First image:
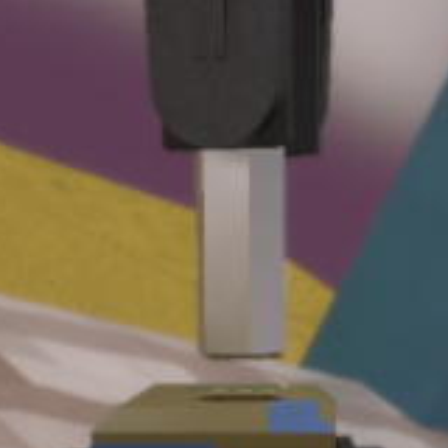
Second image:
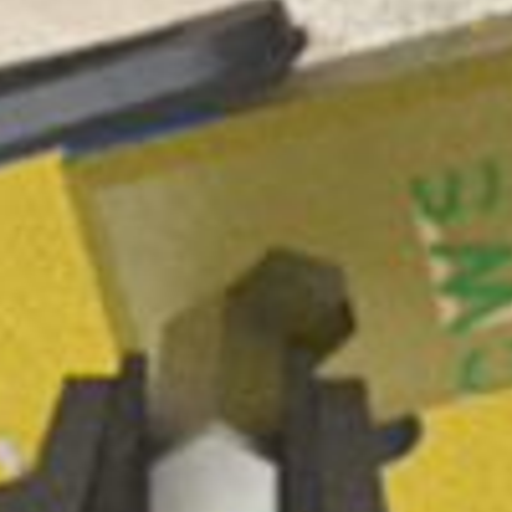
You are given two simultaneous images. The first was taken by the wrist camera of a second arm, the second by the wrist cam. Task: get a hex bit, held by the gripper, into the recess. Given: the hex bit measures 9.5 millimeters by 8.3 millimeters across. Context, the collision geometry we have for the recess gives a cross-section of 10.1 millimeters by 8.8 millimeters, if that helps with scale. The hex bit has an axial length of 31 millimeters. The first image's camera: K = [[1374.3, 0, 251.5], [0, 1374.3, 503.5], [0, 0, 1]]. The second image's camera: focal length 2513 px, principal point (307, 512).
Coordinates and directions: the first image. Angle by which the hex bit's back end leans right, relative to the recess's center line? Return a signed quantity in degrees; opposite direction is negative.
0.0
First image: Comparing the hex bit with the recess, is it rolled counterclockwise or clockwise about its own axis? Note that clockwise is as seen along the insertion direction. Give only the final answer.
Clockwise
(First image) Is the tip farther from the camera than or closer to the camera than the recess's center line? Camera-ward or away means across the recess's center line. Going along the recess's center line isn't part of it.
Closer
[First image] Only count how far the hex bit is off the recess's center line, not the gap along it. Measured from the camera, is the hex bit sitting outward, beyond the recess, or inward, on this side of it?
Inward
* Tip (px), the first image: (240, 357)
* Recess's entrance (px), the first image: (240, 398)
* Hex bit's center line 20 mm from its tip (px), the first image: (239, 159)
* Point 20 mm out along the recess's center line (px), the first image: (239, 209)
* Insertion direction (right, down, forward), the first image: [0.00, 0.99, 0.16]
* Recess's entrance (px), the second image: (291, 312)
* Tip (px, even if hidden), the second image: (223, 352)
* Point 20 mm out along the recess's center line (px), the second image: (292, 394)
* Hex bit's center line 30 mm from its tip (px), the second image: (213, 495)
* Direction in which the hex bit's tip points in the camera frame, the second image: [-0.01, -0.34, 0.94]
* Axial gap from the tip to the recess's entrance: 4.7 mm
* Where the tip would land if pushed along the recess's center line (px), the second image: (224, 334)
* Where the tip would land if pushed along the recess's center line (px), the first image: (241, 402)
